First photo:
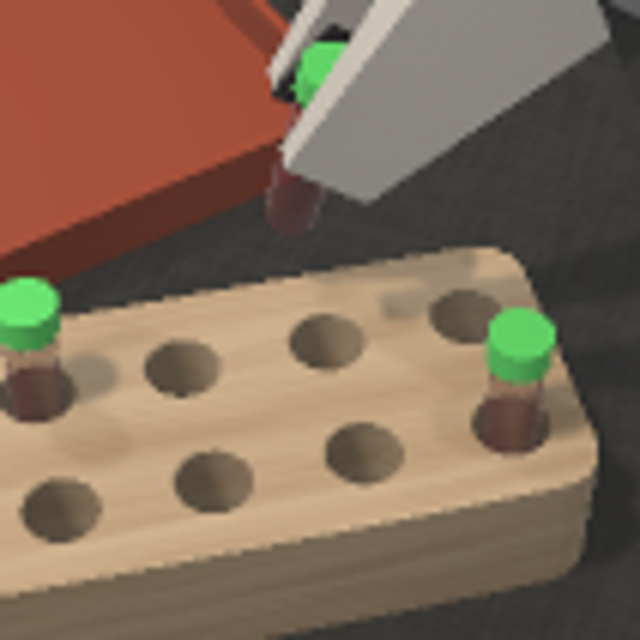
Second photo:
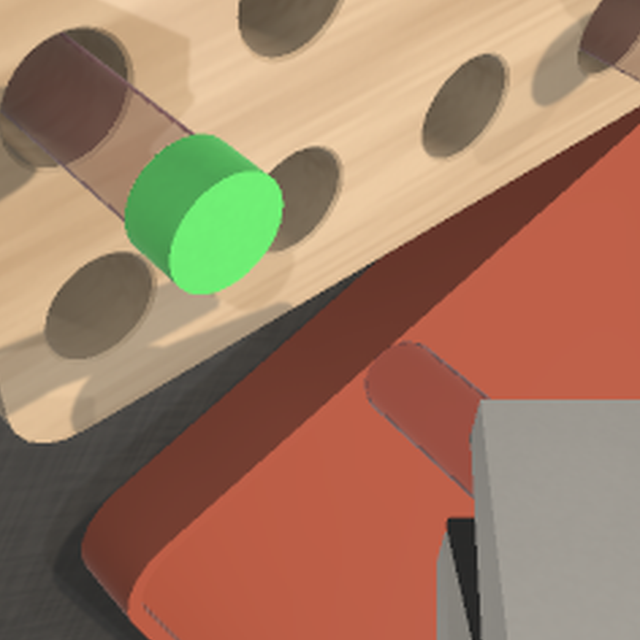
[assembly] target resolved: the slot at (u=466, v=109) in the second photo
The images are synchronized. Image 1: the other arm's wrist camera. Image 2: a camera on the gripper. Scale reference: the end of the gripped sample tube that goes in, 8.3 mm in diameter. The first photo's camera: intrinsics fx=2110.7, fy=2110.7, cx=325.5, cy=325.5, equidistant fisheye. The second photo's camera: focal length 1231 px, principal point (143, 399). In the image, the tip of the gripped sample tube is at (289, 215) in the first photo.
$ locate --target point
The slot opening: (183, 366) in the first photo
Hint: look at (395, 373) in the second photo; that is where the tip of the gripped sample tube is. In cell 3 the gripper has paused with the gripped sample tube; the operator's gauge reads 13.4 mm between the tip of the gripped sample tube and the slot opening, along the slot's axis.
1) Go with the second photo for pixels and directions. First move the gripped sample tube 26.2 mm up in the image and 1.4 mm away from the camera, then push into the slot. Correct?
Not yet. Swing the gripped sample tube's tail end 14° away from the camera, pivoting on its leading end. Then make that move, and slide it straight in.
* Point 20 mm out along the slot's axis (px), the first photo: (177, 279)
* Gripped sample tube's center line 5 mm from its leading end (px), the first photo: (295, 197)
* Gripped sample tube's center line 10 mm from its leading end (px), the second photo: (453, 423)
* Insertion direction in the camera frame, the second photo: [-0.57, -0.59, 0.58]
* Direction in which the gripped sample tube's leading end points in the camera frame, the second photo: [-0.42, -0.51, 0.75]
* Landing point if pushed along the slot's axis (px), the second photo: (311, 303)
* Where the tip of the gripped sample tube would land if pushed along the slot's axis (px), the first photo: (289, 273)

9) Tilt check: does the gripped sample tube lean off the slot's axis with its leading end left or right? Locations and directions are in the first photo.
Left

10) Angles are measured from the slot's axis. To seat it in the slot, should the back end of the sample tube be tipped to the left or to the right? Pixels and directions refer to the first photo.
left
